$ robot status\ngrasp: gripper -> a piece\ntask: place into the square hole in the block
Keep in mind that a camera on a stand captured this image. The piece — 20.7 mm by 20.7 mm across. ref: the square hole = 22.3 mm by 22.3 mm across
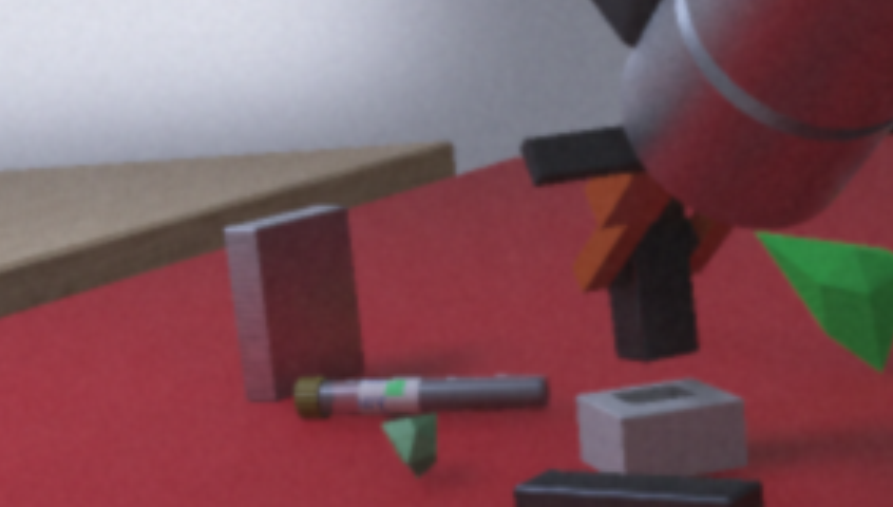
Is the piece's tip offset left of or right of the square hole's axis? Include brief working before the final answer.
Tip at [657, 355], square hole at [653, 394]
Gap along the axis ≈ 11.3 mm
Pushed straight in, it lands at [660, 390]
Its miss has a component of 7.4 px right
Scale that way ≈ 3.13 px/mm
Offset = 7.4 / 3.13 = 2.4 mm
So: Right
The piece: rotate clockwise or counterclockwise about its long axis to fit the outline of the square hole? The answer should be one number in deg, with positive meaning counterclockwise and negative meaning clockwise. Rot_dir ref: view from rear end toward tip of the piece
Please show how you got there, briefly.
Across its tip, its midline runs from [632, 360] to [682, 351]
Matched to the square hole, that would run from [631, 360] to [684, 351]
So it's rolled about 8° counterclockwise
So: -8
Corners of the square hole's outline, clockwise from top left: [608, 394], [672, 384], [698, 395], [632, 405]
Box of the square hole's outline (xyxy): [608, 384, 698, 405]
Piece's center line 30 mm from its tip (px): [647, 262]
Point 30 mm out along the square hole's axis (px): [646, 301]
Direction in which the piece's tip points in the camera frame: [0.13, 0.96, 0.25]
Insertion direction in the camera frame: [0.10, 0.95, 0.30]
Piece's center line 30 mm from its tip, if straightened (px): [651, 262]
